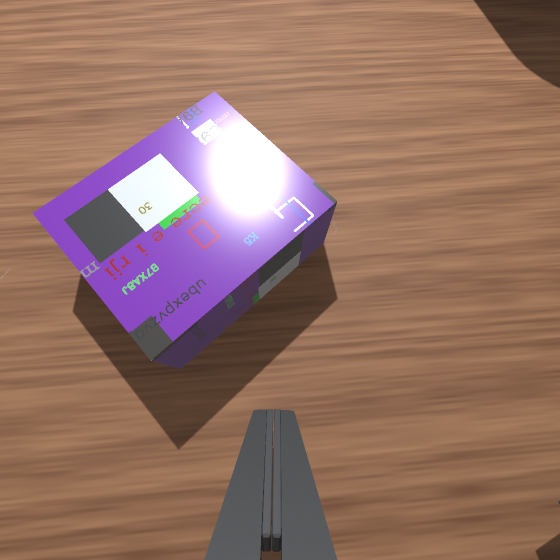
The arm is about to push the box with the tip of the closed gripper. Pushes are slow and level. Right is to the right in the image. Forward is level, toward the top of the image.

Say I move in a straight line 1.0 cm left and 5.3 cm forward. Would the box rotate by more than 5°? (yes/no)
yes
